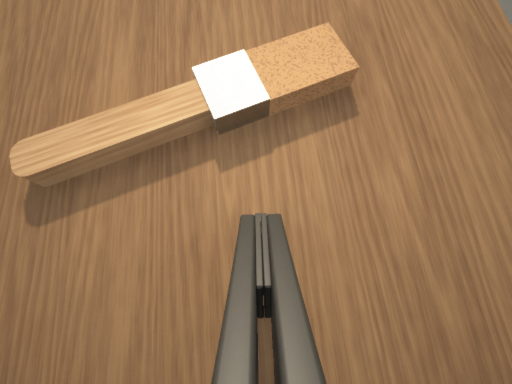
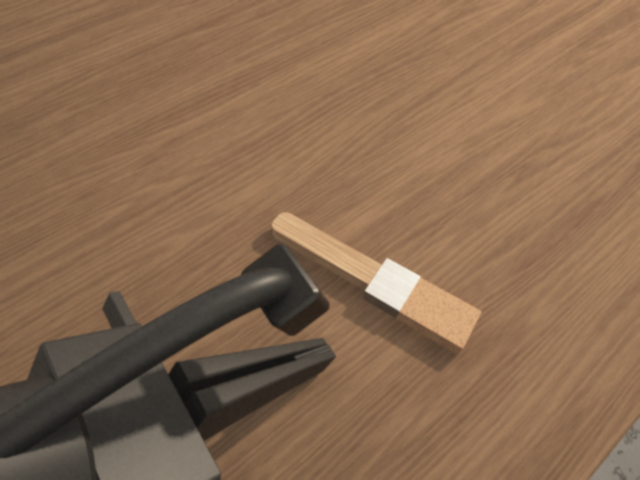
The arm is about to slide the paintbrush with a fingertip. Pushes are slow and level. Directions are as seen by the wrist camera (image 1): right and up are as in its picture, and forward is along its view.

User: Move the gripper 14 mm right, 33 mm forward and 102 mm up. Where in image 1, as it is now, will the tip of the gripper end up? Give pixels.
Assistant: [287, 21]

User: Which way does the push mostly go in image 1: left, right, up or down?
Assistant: up

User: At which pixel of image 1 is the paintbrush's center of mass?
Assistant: [207, 101]

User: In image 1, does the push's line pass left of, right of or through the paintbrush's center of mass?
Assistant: Right of it

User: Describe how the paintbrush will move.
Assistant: It slides, and turns counterclockwise by about 30° (seen from above).
